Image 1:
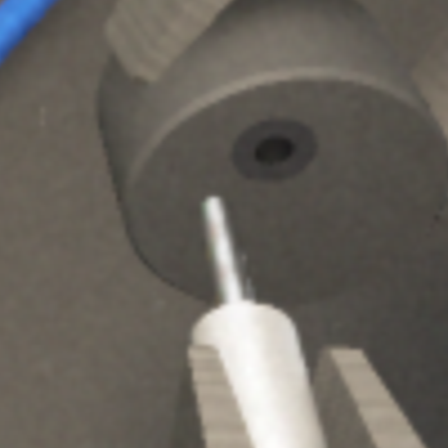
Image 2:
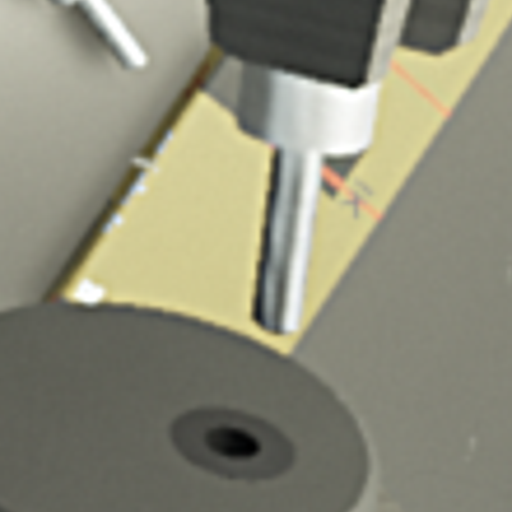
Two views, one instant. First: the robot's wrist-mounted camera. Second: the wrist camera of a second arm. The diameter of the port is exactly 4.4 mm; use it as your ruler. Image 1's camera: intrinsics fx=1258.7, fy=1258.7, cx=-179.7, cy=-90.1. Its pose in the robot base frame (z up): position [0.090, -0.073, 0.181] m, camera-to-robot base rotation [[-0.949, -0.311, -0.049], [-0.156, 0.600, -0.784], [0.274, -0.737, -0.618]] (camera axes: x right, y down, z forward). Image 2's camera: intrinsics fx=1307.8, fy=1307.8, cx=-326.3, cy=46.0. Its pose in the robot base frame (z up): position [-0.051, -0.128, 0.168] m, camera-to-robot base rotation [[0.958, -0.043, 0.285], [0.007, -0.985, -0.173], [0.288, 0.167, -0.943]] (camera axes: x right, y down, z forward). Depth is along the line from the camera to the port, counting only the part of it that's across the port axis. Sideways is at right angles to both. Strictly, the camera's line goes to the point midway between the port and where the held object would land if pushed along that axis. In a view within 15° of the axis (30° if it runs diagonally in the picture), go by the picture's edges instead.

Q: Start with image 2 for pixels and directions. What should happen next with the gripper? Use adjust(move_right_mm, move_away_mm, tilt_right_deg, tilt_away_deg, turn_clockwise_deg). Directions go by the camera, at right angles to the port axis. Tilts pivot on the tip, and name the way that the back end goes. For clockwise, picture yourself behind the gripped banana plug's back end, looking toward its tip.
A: adjust(-2.1, -8.3, 0, -5, 0)
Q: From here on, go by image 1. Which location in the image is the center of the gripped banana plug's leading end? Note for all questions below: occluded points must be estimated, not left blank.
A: (214, 206)
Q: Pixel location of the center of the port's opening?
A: (273, 150)
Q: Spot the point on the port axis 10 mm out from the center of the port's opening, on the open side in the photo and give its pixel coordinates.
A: (299, 211)
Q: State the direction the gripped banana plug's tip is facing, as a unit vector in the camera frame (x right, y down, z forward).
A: [0.10, -0.54, 0.84]
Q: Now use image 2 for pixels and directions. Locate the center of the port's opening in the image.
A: (231, 442)
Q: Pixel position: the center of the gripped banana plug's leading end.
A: (273, 327)
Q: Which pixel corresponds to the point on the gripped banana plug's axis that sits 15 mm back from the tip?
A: (296, 165)
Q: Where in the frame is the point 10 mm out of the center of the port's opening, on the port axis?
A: (244, 340)
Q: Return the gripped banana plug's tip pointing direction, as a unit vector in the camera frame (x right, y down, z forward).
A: [0.00, 0.96, 0.27]
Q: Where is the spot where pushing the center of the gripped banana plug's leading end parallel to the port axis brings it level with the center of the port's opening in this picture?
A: (264, 394)
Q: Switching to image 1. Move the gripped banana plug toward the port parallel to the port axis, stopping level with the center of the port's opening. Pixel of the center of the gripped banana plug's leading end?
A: (199, 164)
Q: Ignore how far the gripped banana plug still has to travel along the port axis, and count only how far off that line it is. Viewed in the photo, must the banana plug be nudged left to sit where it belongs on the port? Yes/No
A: No
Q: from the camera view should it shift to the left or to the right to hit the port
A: to the right
